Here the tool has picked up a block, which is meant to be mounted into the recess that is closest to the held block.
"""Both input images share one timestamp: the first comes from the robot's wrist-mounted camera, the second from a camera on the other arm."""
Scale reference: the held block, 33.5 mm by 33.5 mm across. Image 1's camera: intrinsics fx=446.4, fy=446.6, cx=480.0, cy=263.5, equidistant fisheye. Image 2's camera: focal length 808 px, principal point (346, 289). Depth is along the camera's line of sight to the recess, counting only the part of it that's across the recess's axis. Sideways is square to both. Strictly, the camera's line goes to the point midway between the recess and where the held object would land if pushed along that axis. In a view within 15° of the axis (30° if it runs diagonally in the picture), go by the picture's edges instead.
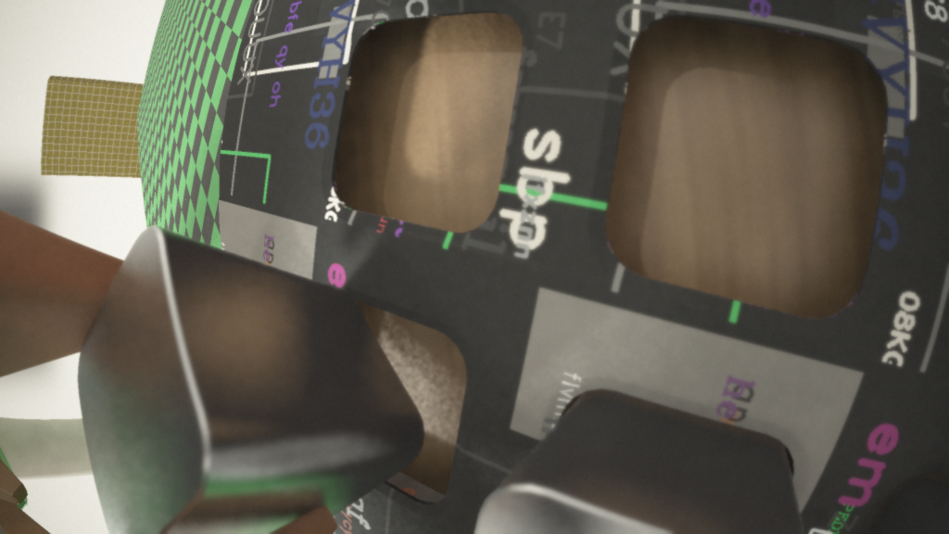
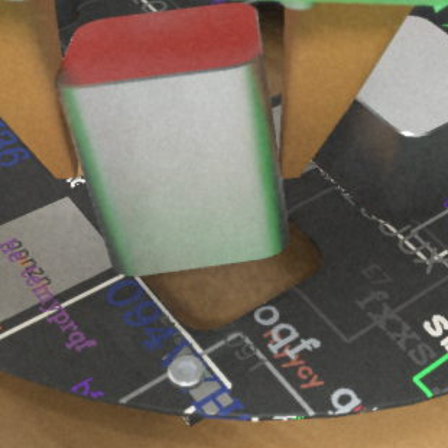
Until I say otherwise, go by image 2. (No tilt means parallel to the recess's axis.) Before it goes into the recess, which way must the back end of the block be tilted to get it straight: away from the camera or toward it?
The back end must be tilted 16.3° toward the camera.
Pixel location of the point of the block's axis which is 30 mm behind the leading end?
(170, 77)
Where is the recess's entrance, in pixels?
(219, 243)
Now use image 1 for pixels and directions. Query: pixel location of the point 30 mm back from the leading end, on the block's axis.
(165, 404)
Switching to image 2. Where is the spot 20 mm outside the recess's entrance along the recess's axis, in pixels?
(219, 173)
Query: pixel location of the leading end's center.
(202, 221)
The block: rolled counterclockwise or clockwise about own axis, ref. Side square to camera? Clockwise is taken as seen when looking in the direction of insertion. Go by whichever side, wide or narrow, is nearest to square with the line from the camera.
Clockwise
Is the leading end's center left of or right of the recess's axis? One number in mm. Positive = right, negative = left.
-3.3
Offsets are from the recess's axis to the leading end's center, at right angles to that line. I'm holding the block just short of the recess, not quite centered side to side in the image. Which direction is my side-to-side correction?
Rightward.
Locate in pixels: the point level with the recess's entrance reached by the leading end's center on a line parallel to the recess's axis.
(203, 251)
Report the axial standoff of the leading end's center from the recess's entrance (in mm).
9.0 mm
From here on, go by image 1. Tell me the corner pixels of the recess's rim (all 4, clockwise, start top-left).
(315, 285), (470, 344), (440, 518), (309, 438)
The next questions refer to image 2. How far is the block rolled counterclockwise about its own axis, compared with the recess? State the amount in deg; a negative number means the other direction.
-33.7
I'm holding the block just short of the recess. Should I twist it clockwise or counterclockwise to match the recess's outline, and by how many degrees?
Counterclockwise, 33.7 degrees.
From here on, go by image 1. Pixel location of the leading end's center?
(321, 409)
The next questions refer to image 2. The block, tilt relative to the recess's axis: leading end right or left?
Right
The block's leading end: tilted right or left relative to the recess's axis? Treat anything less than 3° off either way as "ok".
Right
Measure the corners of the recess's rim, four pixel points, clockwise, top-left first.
(100, 226), (238, 162), (336, 259), (196, 339)
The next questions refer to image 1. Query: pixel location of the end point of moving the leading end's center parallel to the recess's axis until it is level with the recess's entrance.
(357, 394)
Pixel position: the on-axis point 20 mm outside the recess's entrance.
(286, 440)
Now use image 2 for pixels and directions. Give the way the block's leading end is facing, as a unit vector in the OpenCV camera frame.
[0.08, 0.80, 0.60]
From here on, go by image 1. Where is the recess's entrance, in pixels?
(373, 402)
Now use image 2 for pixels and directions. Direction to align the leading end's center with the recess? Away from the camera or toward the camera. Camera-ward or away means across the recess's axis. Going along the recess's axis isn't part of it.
Away
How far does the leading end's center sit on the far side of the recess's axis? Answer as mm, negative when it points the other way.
-2.4
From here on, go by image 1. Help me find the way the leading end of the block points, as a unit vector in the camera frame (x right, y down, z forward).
[0.39, 0.25, 0.88]
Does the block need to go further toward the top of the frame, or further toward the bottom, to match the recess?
Further toward the bottom
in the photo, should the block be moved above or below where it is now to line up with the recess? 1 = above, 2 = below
2
